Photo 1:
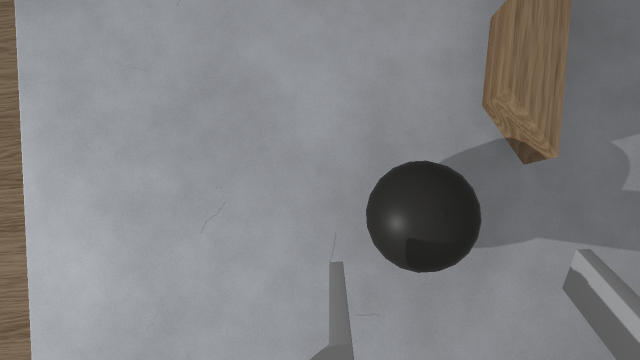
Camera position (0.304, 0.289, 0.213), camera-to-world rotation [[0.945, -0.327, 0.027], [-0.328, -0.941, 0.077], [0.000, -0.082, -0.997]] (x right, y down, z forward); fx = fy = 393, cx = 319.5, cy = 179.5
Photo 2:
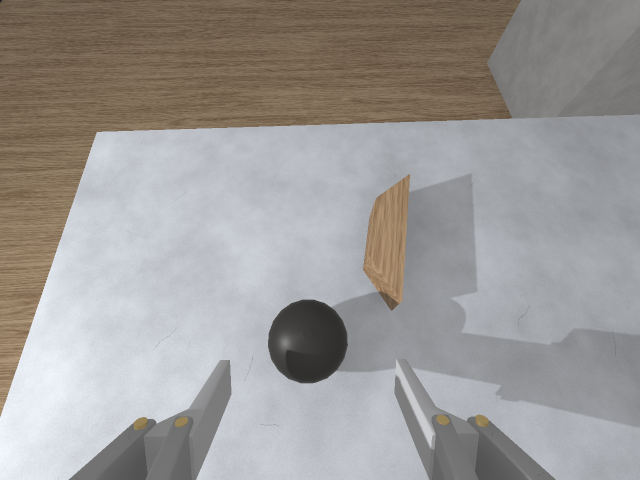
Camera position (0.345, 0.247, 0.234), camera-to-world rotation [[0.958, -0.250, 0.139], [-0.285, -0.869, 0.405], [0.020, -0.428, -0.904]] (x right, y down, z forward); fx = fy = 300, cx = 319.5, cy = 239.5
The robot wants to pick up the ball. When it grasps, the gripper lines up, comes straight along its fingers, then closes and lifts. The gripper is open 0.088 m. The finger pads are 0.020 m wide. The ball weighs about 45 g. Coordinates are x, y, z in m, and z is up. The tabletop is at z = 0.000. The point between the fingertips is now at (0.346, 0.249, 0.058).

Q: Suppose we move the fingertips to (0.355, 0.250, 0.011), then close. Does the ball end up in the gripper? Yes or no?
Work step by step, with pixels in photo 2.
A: Open fingertips: (261, 372) and (390, 371)
Their height above the table: 0.011 m
Way in: clear.
The fingers overlap it by 0.023 m from their tips.
They only catch its edge, so the first finger pushes it aside.
Answer: No
